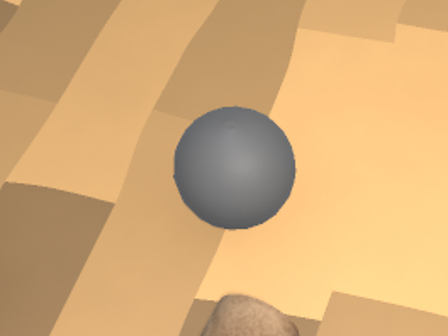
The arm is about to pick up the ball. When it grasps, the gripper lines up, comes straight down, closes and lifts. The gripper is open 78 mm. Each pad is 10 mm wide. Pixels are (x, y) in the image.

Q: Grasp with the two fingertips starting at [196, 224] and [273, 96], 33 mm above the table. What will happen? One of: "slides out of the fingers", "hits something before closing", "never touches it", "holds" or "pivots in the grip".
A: holds
